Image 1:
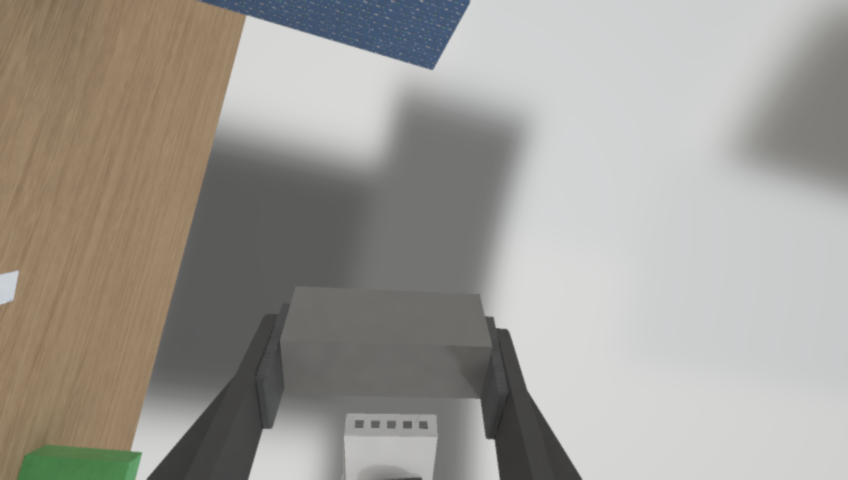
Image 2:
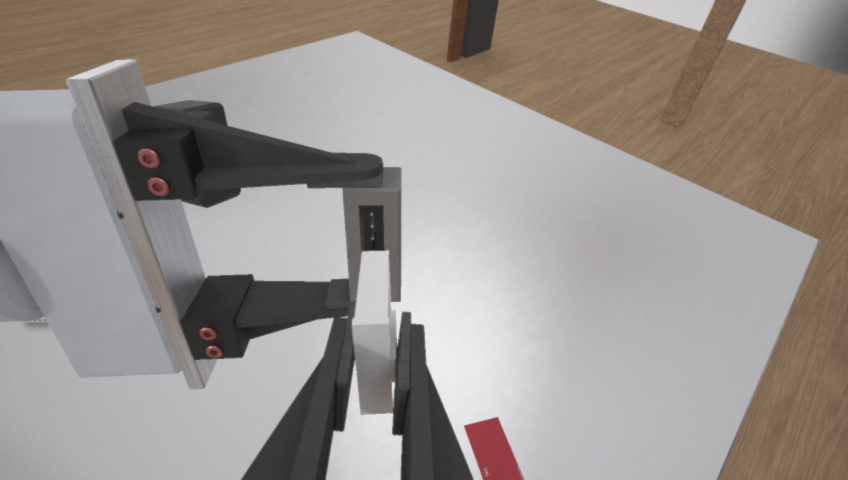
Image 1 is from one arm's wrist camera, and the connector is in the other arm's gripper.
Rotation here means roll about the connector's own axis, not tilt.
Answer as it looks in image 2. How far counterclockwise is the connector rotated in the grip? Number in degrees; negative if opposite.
+7
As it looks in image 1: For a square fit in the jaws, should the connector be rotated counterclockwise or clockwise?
Counterclockwise
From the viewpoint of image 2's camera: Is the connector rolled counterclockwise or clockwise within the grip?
Counterclockwise
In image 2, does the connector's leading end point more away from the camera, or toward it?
Away
